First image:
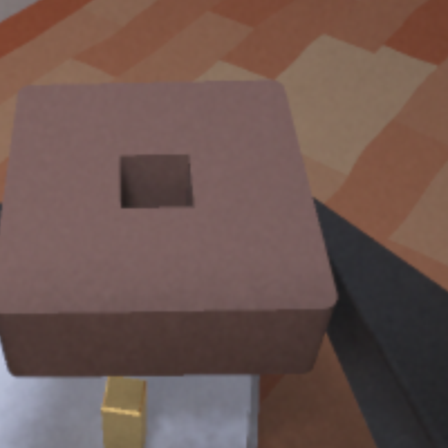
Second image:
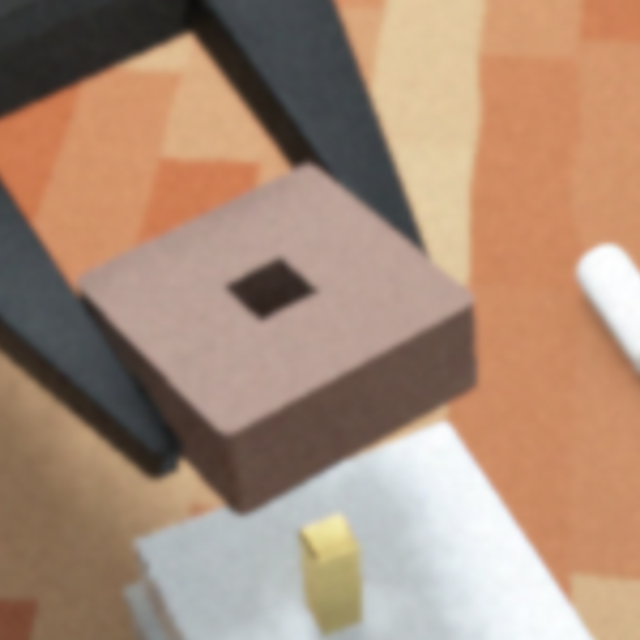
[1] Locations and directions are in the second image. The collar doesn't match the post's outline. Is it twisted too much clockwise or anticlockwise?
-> anticlockwise
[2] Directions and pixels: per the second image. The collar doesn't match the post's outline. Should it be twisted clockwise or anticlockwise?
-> clockwise
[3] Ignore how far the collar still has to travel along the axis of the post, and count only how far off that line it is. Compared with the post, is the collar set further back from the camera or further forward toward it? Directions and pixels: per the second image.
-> Further forward
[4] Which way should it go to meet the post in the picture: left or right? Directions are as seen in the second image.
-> Right
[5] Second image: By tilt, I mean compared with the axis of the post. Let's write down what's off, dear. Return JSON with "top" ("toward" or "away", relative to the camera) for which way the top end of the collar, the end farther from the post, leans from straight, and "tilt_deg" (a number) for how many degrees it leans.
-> {"top": "away", "tilt_deg": 4}
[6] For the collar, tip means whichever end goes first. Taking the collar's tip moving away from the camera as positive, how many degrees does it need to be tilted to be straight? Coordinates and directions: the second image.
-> 4°
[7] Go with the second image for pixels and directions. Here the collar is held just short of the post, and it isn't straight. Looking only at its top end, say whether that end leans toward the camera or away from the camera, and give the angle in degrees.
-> Away from the camera, 4°
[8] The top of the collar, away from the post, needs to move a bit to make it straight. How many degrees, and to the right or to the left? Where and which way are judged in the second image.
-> 2° to the right
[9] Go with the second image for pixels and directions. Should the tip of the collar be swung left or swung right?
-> It should be swung left.
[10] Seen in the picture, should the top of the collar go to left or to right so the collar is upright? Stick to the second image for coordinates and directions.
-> right
